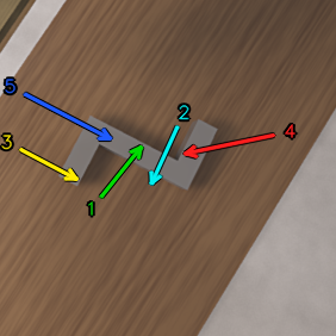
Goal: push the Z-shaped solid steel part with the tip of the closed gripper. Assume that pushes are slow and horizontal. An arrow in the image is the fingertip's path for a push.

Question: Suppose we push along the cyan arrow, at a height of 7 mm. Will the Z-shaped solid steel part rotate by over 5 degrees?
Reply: Yes.
